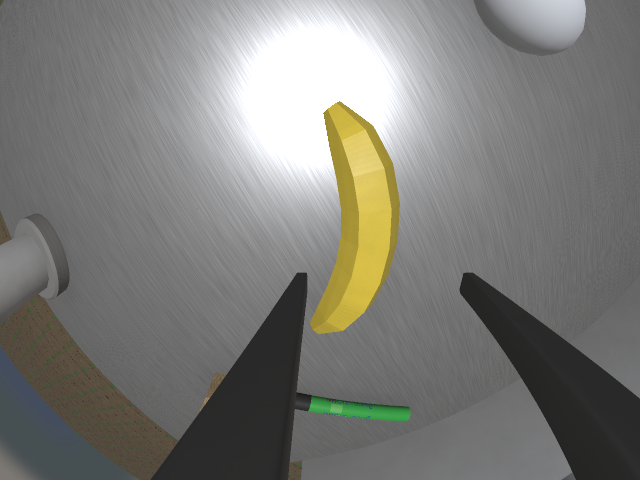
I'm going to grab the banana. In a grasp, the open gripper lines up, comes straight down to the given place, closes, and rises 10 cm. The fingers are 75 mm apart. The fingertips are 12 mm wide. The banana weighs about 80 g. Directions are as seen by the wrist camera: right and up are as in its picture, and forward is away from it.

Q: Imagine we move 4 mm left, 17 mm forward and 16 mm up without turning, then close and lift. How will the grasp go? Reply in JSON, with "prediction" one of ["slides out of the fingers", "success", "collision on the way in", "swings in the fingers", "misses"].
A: {"prediction": "misses"}

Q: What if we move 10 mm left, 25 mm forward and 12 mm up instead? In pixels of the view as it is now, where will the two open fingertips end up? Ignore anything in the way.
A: [291, 253] and [425, 255]

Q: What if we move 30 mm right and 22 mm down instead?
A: [371, 327] and [502, 318]

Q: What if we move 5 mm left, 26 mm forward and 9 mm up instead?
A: [300, 259] and [432, 260]
